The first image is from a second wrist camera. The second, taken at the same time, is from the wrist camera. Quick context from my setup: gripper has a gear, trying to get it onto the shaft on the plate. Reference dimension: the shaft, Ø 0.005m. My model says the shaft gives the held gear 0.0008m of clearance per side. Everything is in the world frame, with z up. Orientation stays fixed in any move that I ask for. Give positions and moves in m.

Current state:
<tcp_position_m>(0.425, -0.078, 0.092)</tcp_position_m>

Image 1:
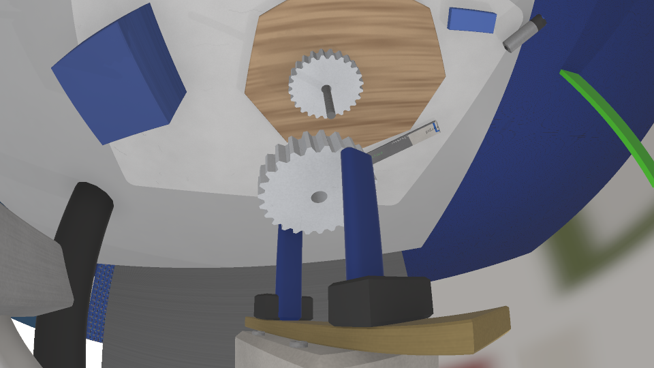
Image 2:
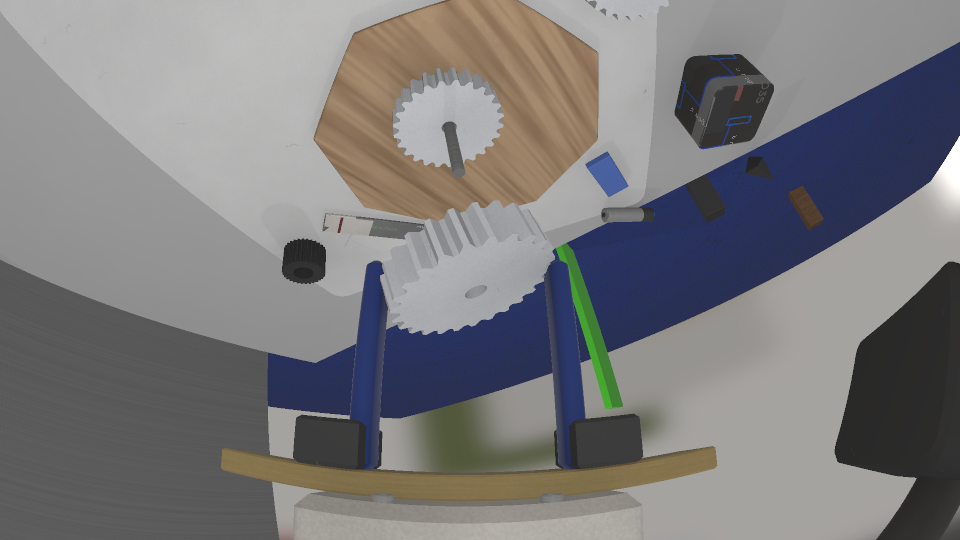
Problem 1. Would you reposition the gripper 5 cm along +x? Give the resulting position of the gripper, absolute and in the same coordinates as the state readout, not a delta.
(0.475, -0.078, 0.092)
